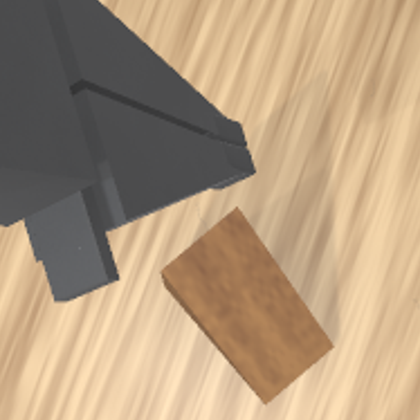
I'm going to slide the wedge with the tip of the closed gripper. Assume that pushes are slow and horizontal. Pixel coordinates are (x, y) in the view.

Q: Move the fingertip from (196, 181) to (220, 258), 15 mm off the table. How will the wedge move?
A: It slides along with almost no turn.

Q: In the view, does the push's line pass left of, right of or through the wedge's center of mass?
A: Through it

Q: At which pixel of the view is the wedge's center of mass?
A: (235, 295)
